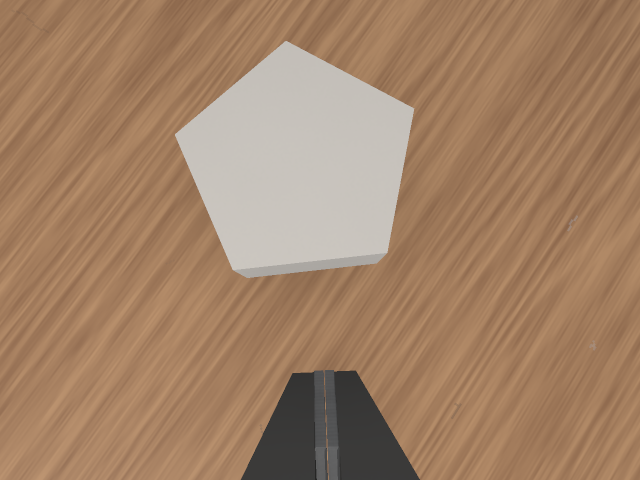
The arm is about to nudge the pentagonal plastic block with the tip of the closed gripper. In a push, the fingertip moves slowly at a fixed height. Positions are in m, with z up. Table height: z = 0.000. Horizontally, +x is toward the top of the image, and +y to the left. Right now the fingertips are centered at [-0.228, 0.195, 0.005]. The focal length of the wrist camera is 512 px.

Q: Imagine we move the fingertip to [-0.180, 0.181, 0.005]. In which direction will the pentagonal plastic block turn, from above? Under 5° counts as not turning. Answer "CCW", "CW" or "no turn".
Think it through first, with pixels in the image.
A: The push goes from [324, 386] to [374, 202].
In the image, it goes mostly up.
The center of mass is at [300, 172]. Projected to the push's height, it's at [301, 179].
The push's line passes right of the center of mass.
Pushing up, right of the center of mass, turns it counterclockwise.
Answer: CCW
